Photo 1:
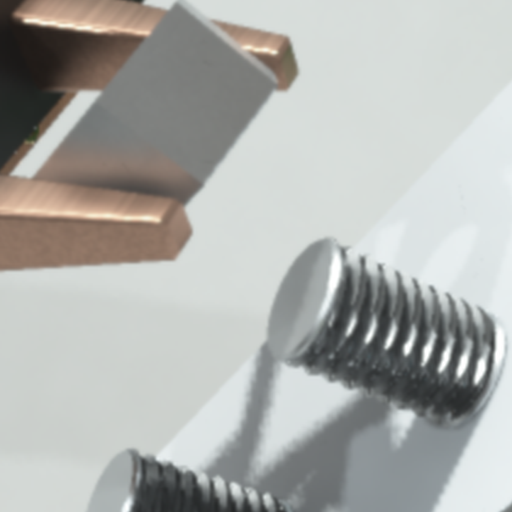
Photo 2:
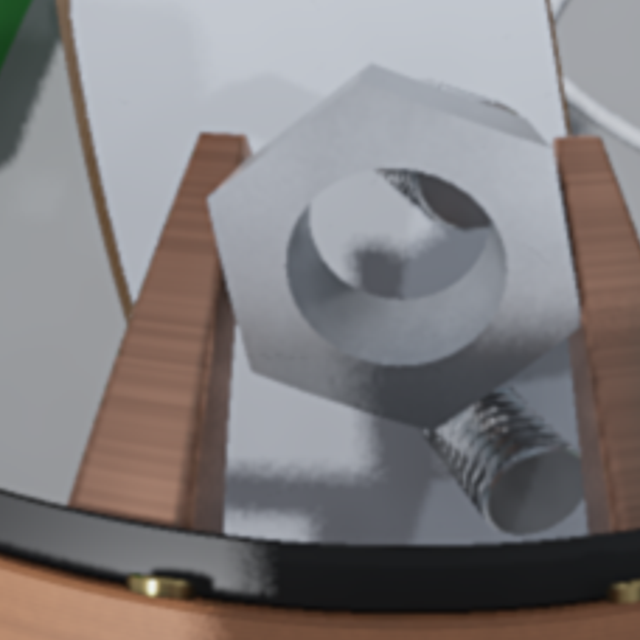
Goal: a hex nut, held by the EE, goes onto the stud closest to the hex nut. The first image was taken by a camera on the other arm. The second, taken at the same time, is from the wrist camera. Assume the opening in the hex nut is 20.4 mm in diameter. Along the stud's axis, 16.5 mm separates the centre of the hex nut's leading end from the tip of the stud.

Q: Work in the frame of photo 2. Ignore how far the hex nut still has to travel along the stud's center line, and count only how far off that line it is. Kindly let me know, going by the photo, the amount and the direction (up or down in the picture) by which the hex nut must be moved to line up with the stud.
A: Up, 1 mm
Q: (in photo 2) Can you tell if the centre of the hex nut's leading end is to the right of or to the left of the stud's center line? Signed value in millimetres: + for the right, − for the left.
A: -16
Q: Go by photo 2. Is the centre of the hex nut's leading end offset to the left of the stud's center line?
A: Yes
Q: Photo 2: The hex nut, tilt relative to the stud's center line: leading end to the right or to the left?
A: Right
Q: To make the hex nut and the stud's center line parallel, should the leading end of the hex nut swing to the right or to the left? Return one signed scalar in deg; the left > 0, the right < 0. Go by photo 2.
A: 18
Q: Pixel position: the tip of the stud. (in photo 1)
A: (299, 297)
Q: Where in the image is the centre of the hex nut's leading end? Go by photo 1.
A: (207, 165)
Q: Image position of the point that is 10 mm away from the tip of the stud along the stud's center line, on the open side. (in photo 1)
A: (237, 270)
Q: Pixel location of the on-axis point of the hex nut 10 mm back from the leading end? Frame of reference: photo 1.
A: (148, 119)
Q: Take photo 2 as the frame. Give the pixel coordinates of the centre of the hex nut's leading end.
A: (399, 219)
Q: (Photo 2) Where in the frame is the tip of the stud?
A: (479, 168)
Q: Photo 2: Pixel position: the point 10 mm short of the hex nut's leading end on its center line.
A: (397, 247)
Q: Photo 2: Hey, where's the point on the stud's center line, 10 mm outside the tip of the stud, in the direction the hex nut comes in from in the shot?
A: (509, 184)
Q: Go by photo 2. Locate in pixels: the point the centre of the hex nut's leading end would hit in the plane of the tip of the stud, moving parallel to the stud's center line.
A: (364, 184)
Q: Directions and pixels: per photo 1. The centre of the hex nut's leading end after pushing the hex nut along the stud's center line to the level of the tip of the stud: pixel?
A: (307, 212)
